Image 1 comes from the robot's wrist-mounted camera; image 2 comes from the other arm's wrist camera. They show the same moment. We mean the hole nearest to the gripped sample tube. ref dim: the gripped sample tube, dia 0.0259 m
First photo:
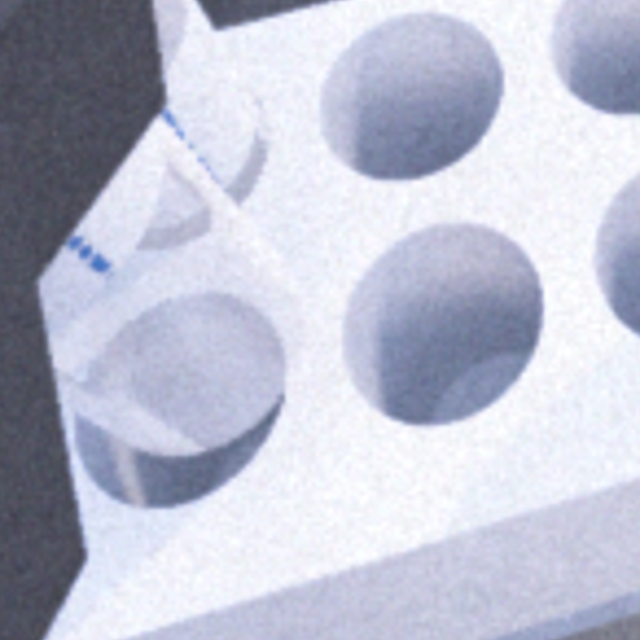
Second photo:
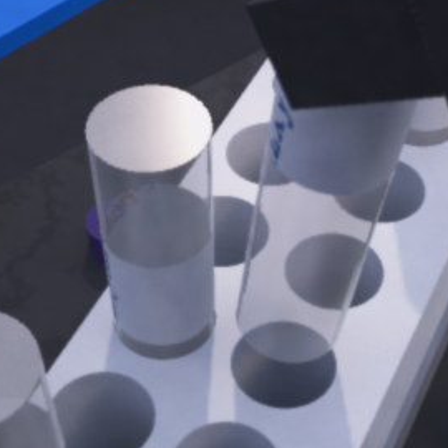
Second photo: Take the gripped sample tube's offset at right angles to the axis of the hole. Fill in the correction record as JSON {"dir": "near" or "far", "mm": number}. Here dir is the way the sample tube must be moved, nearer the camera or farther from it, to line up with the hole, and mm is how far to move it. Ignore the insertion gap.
{"dir": "near", "mm": 5.7}

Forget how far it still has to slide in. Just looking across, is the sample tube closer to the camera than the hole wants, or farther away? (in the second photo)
farther away

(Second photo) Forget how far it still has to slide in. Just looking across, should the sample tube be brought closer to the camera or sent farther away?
closer

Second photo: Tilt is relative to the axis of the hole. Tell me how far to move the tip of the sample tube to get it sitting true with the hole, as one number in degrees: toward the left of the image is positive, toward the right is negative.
-5.8°
